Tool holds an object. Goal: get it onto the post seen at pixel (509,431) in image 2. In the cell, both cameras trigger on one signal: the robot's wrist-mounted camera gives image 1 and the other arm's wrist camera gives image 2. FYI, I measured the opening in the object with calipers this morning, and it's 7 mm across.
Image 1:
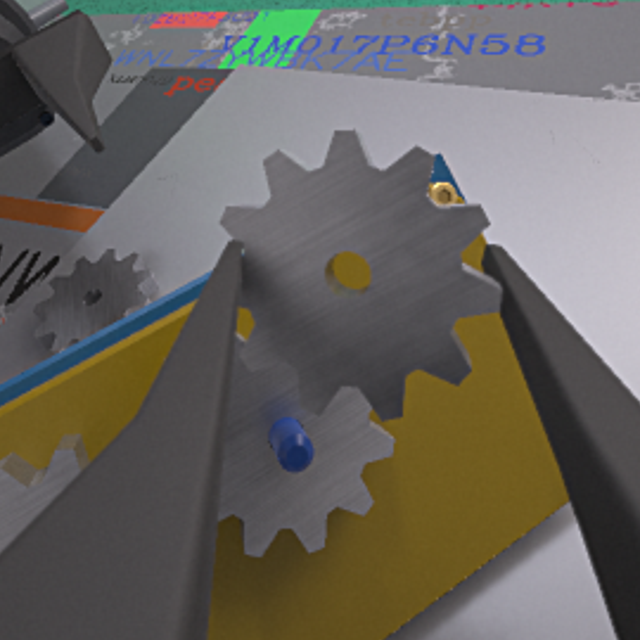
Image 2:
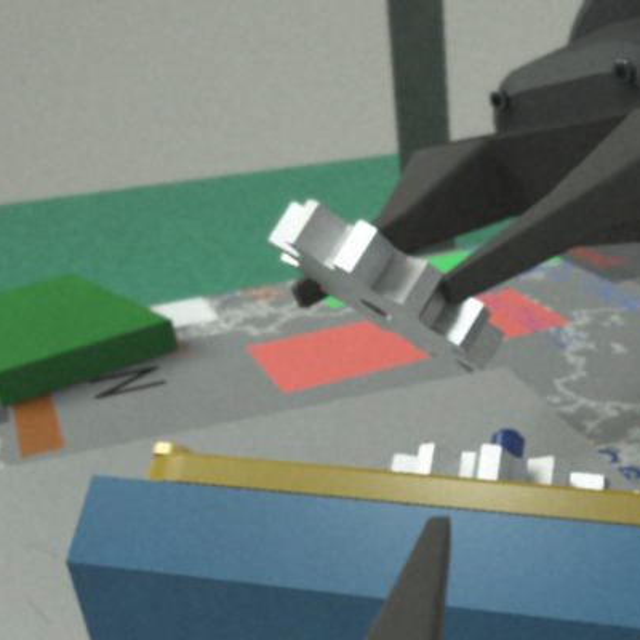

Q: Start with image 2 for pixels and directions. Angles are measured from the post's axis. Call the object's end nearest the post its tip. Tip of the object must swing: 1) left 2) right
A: 2

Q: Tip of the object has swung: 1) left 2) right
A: 1

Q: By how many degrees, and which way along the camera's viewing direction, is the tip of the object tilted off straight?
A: 14° away from the camera

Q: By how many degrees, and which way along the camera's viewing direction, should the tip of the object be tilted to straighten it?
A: 14° toward the camera

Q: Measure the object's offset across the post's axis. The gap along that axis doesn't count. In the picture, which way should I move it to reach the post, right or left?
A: right

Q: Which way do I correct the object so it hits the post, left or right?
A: right

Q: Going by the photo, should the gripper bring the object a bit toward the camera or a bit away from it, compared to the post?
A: A bit away from the camera, 18.9 mm.

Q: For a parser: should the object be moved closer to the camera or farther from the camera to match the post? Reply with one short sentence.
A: It should be moved farther from the camera.

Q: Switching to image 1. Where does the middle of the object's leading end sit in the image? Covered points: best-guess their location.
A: (354, 267)

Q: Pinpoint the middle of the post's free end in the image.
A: (297, 456)

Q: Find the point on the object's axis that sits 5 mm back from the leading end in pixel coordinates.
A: (350, 272)

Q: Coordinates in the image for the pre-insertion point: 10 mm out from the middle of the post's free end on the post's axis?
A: (310, 480)

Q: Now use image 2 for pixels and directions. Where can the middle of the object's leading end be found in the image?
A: (377, 310)

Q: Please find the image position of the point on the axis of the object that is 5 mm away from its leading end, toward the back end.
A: (391, 286)

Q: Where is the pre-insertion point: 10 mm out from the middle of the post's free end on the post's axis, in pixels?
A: (516, 384)

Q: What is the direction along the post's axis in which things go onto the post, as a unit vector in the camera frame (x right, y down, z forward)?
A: [-0.13, 0.93, -0.34]

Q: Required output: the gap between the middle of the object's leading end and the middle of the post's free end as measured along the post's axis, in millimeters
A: 11.9

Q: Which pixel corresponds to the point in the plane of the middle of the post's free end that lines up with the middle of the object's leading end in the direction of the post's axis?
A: (364, 372)

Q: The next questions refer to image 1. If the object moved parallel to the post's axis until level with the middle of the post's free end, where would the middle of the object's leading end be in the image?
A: (334, 263)
